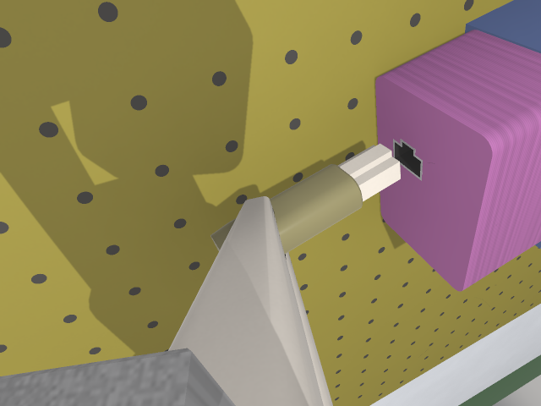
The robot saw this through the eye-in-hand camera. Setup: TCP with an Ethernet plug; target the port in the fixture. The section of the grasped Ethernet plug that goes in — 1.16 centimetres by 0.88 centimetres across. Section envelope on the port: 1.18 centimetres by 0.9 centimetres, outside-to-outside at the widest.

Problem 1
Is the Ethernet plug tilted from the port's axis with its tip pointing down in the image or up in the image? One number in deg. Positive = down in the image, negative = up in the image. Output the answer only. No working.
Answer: -1.7

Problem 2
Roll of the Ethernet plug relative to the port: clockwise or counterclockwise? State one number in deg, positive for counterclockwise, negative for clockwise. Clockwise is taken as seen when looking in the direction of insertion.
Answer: 4.1

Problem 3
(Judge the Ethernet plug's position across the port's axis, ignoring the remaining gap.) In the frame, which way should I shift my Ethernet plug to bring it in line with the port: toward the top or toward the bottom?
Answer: bottom

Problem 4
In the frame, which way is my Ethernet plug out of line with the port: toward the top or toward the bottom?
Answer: top

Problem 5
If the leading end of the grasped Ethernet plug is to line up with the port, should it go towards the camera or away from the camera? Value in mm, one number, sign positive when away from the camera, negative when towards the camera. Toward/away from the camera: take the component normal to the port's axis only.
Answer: 2.8

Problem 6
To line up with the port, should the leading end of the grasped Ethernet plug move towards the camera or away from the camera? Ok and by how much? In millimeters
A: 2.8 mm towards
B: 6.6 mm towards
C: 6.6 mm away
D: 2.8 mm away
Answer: D
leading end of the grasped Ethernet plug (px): (387,161)
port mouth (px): (407,159)
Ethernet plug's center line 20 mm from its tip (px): (332,193)
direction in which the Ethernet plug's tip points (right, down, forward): [0.85, -0.49, 0.20]
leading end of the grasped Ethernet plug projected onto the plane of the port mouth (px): (407,150)
